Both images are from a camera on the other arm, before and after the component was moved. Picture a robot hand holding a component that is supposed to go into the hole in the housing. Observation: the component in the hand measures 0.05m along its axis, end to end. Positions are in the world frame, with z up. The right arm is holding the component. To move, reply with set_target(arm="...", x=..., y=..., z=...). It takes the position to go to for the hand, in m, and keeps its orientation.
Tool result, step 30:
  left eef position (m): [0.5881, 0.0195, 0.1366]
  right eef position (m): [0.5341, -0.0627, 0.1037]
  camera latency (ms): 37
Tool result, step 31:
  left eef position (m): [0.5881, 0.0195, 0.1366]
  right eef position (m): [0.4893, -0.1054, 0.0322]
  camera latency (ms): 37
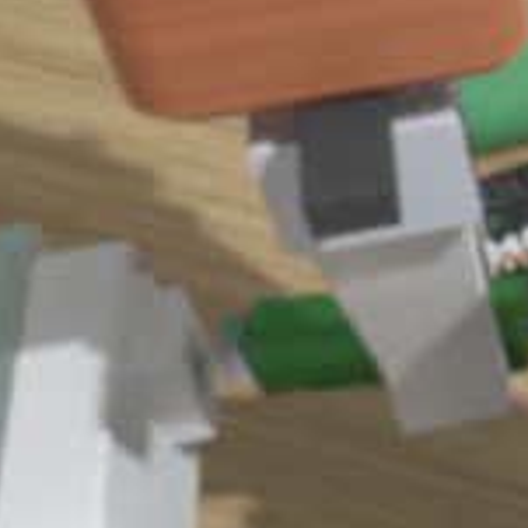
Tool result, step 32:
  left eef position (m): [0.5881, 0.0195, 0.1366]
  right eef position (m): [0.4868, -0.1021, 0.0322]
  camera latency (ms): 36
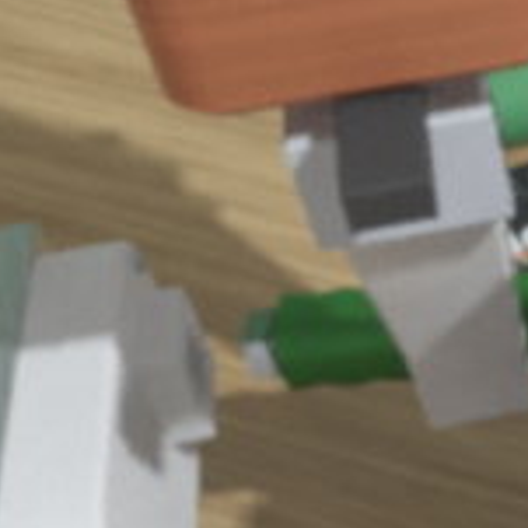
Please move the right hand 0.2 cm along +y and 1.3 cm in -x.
set_target(arm="right", x=0.4738, y=-0.1001, z=0.0322)
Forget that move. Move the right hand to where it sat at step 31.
set_target(arm="right", x=0.4893, y=-0.1054, z=0.0322)
